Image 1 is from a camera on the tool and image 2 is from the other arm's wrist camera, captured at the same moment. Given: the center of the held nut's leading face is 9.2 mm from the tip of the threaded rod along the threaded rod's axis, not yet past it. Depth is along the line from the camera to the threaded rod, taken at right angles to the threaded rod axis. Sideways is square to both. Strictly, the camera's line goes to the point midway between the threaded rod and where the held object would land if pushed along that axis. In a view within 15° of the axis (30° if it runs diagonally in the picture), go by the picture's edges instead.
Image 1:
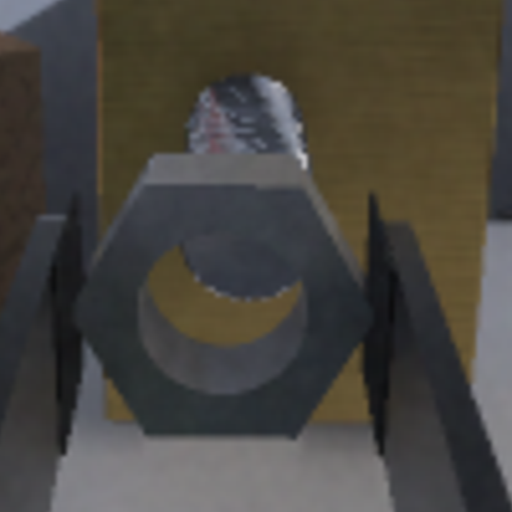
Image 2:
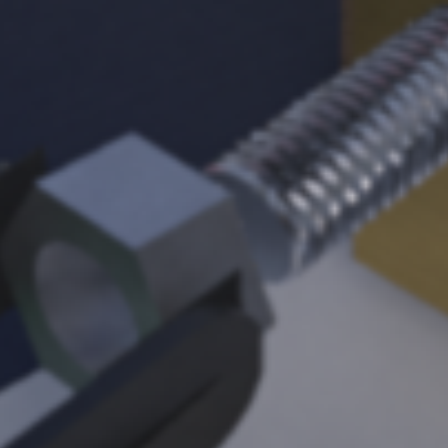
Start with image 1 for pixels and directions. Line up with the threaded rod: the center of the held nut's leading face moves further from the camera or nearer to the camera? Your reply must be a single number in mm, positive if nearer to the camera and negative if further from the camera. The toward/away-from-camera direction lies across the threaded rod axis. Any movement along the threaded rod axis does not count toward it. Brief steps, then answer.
Image 1: leading end at (224, 272), threaded rod at (249, 238)
Image 2: leading end at (179, 256), threaded rod at (244, 227)
Let g be the gap along the axis, d the offset away from image 1's camera, and s the offset to the right in image 1
s ≈ -3.3 mm
In image 1 it looks 4.3 mm out along the axis: 0.38 g + 0.92 d + 0.02 s = 4.3
In image 2 it looks 9.4 mm out along the axis: 0.86 g + 0.4 d - 0.33 s = 9.4
Solving: g = 9.2 mm, d = 0.9 mm
=> 0.9

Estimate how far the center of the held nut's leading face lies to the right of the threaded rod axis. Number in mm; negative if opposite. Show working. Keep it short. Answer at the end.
Leading end at (224, 272), threaded rod at (249, 238)
Gap along the axis ≈ 9.2 mm
Pushed straight on, it lands at (225, 245)
Its miss has a component of 24.3 px to the left
Scale that way ≈ 7.3 px/mm
Offset = 24.3 / 7.3 = 3.3 mm
=> -3.3

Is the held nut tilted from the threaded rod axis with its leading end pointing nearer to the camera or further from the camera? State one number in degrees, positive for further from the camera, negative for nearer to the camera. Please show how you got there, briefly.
Leading end at (224, 272)
10 mm back along its center line: (223, 296)
If it were straight, that would be at (224, 305)
The difference has a component of 8.0 px nearer to the camera
At about 7.3 px/mm, that's 8.0 / 7.3 = 1.1 mm
Its back end leans asin(1.1 / 10) = 6° that way, so its leading end points further from the camera
=> 6
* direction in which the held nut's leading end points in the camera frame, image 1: [-0.04, -0.25, 0.97]
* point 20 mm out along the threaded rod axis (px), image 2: (139, 304)
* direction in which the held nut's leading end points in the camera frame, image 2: [0.71, -0.39, 0.59]
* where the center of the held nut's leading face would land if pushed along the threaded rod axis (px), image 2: (227, 222)

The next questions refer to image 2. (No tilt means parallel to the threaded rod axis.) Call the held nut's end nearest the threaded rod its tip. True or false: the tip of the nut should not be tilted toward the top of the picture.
False

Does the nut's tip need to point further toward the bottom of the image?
No

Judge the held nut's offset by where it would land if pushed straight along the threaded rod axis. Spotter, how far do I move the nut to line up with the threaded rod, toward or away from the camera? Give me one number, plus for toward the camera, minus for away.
+2.9 mm

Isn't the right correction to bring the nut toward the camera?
Yes
